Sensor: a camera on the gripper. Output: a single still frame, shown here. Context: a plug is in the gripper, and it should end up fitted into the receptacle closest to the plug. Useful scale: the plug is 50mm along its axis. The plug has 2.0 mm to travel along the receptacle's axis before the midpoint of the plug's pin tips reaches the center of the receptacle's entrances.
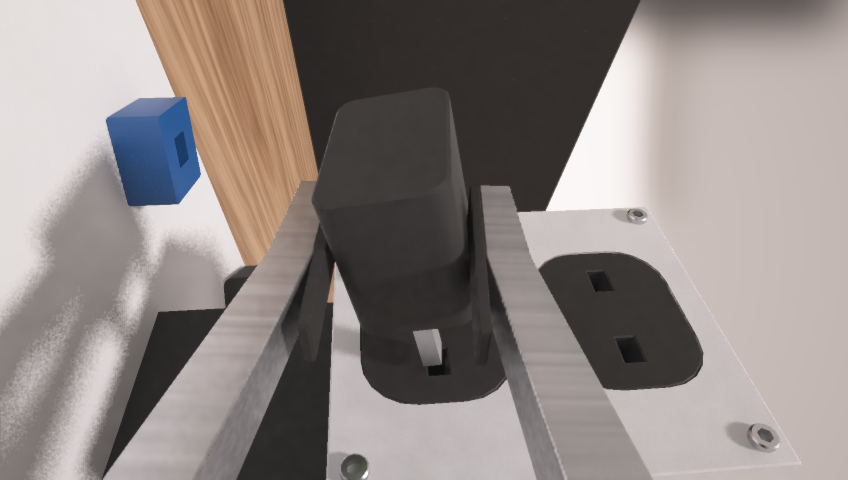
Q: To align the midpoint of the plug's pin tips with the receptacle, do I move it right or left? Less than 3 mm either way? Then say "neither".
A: neither

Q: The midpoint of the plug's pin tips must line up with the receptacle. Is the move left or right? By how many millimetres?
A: 0.1 mm left

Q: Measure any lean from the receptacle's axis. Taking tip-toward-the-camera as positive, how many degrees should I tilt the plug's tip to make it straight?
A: -1.7 degrees

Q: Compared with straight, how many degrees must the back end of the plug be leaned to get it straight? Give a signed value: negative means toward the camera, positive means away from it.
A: -1.7°

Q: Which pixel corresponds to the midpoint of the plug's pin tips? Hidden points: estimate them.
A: (433, 318)

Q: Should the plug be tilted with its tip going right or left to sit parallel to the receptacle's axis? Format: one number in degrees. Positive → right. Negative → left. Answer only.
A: -11.8

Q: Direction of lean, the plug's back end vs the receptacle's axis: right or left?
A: left

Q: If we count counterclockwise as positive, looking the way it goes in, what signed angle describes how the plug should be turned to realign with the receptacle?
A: 6.2°

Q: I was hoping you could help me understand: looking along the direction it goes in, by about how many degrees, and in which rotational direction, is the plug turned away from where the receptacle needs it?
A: 6.2° clockwise

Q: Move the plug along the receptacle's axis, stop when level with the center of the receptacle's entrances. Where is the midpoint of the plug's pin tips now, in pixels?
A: (433, 323)

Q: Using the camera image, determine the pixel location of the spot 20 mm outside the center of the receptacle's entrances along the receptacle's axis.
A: (435, 264)
